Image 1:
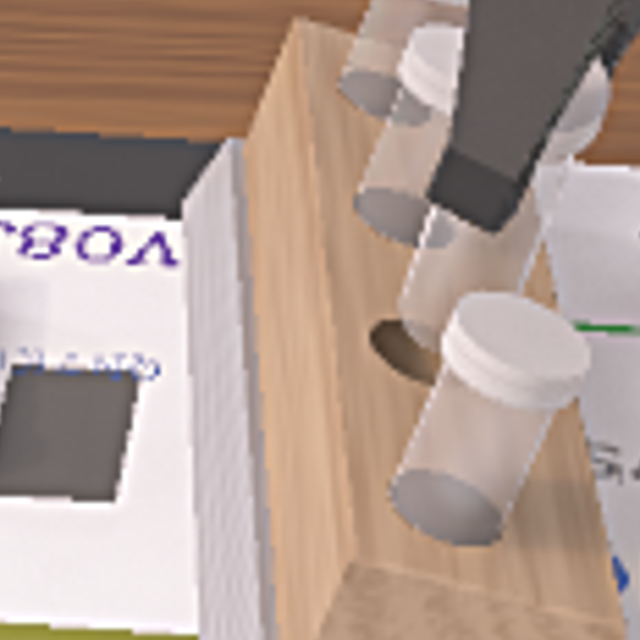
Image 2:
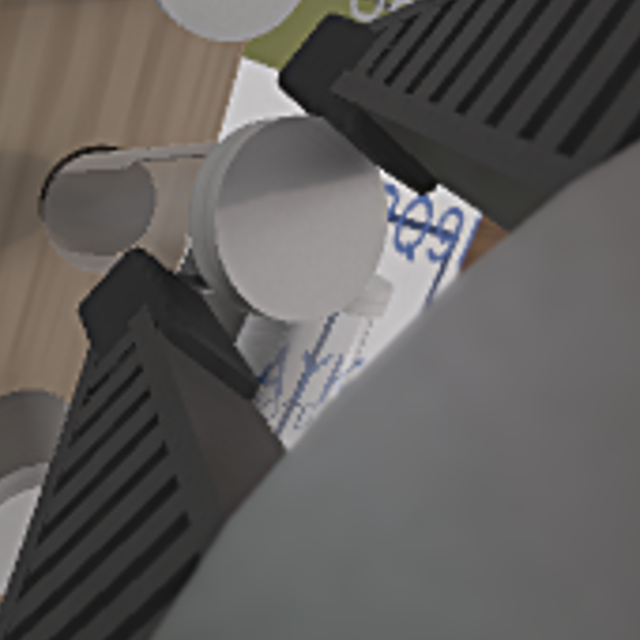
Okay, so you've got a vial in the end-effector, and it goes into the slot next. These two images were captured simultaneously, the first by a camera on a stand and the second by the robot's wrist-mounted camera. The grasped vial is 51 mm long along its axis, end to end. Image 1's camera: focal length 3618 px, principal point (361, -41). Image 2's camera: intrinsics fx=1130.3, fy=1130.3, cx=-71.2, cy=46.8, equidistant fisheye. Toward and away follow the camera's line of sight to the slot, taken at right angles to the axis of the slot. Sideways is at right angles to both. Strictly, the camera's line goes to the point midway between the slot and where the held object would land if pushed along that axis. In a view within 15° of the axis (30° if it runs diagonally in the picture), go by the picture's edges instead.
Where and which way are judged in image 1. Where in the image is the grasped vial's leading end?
(451, 318)
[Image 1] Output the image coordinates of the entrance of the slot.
(423, 353)
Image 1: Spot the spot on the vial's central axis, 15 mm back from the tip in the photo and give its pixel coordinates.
(476, 251)
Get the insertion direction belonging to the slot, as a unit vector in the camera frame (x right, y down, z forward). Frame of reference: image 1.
[-0.34, 0.85, 0.40]
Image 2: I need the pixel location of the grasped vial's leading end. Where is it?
(96, 212)
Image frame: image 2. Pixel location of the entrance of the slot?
(98, 202)
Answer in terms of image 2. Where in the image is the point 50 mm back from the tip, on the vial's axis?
(301, 218)
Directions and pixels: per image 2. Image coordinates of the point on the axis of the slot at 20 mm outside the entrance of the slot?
(126, 253)
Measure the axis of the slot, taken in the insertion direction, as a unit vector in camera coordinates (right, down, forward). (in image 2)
[-0.03, -0.17, 0.99]
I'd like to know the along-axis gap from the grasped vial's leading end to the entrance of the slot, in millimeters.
6.8 mm
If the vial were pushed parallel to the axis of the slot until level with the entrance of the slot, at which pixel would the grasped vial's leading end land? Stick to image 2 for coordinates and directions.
(88, 197)
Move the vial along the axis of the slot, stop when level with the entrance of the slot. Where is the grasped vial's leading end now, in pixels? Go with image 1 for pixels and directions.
(434, 358)
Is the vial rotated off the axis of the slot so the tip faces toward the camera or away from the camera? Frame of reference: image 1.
away
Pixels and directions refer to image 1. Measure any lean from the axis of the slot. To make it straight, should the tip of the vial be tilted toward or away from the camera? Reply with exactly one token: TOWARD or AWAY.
TOWARD
